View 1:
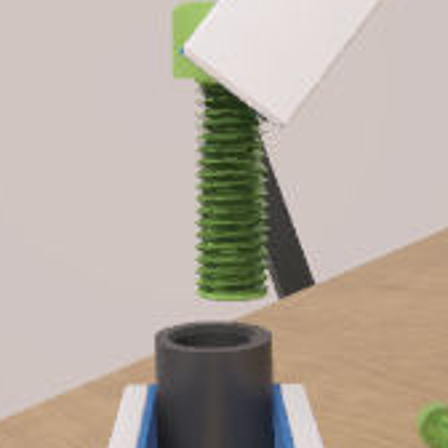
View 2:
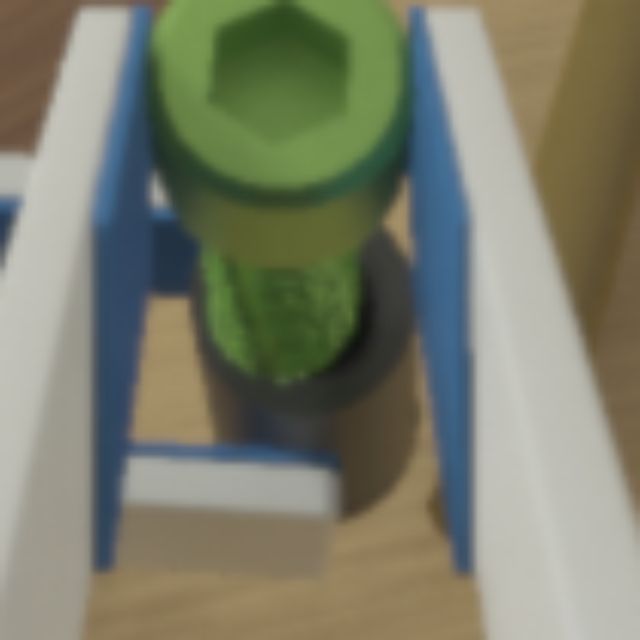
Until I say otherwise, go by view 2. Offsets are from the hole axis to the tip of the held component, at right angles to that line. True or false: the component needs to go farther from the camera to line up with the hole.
True

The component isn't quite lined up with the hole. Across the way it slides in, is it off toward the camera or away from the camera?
toward

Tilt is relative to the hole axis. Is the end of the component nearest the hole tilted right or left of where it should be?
left

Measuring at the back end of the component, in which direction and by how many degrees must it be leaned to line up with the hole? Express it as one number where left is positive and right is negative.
+2°

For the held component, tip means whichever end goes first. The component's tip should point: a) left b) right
b

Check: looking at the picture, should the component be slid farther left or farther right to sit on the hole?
Farther right

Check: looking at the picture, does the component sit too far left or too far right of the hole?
Too far left

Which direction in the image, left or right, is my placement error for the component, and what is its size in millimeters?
Left, 1.5 mm
